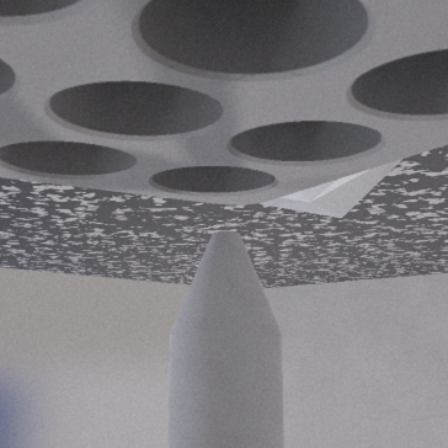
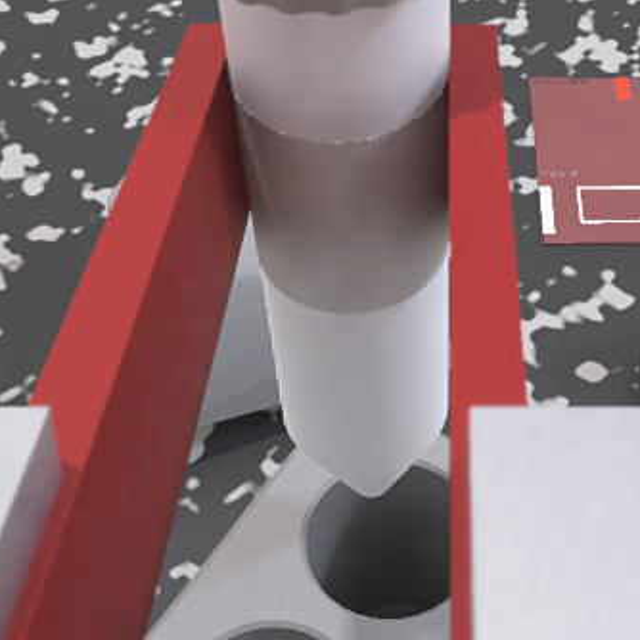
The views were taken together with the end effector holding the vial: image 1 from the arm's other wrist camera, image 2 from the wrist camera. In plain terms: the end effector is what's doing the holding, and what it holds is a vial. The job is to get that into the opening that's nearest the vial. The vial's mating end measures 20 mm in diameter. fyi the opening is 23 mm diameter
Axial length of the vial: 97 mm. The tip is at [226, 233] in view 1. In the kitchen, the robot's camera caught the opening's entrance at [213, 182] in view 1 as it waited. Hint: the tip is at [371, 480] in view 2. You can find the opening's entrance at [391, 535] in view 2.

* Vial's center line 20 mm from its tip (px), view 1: [226, 345]
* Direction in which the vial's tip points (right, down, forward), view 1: [0.00, -0.96, 0.29]
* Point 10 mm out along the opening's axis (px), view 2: [388, 496]
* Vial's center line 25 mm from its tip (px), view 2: [362, 366]
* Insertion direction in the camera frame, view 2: [0.00, 0.70, 0.72]
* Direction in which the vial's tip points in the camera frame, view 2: [0.00, 0.70, 0.72]
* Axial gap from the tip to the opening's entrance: 9.0 mm
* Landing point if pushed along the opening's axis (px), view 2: [374, 515]
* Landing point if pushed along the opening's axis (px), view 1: [226, 186]
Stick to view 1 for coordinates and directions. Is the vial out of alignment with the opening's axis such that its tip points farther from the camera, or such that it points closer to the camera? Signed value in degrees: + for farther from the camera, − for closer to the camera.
0
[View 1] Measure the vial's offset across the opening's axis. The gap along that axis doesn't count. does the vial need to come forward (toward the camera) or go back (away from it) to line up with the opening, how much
forward, 2.8 mm
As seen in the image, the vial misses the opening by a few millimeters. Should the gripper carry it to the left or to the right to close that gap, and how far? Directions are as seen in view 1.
To the left, 2.4 mm
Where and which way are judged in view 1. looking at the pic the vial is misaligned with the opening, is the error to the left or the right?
to the right
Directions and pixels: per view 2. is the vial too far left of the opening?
yes
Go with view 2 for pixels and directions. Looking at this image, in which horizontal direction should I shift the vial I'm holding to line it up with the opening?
To the right.
